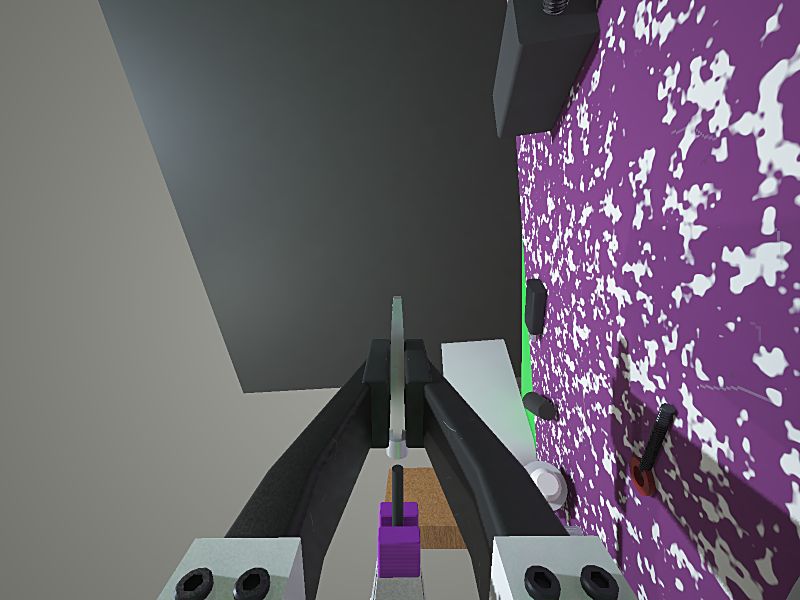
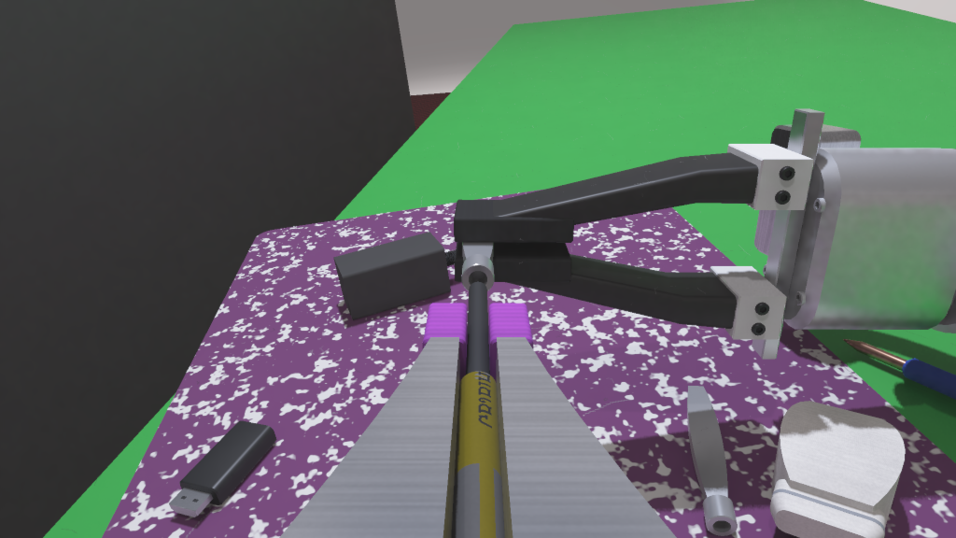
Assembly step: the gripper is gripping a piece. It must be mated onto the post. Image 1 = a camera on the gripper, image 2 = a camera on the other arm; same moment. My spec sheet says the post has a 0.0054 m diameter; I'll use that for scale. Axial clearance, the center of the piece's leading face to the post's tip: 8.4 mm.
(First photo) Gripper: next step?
It's lined up and straight, so slide it straight on.
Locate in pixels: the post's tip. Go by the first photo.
[397, 468]
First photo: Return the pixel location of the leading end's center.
[397, 452]
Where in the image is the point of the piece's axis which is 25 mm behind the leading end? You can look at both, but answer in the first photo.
[397, 403]
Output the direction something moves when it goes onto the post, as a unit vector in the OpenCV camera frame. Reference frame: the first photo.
[0.00, 0.98, 0.22]
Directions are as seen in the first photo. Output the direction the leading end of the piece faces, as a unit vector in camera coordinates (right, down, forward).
[0.00, 0.98, 0.22]
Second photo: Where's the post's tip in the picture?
[478, 290]
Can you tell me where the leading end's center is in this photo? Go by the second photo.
[478, 279]
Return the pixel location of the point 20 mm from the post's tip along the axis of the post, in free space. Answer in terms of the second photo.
[478, 266]
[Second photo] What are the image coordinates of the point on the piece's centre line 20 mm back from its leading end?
[478, 257]
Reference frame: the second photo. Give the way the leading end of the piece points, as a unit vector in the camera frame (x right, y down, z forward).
[0.00, 0.36, -0.93]
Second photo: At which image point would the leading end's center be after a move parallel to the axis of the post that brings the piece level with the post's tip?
[478, 290]
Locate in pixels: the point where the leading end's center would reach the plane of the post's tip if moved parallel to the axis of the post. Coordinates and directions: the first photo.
[397, 468]
